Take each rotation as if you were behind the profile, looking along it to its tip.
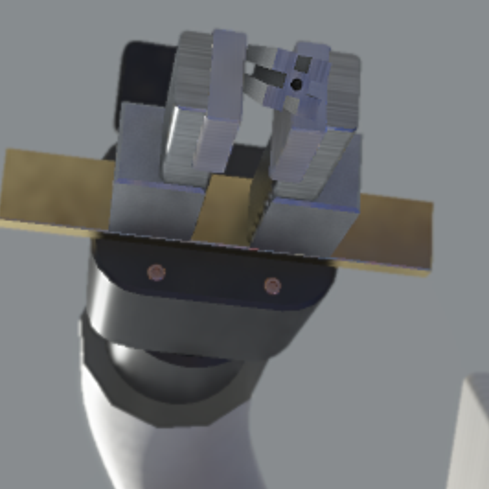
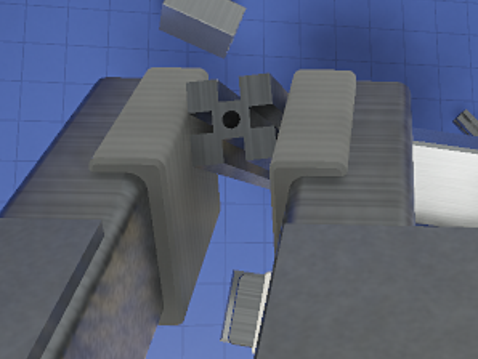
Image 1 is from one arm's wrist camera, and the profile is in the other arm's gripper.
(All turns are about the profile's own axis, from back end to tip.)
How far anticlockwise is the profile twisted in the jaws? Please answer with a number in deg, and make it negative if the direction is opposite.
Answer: 7
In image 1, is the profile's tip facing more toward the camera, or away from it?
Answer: toward
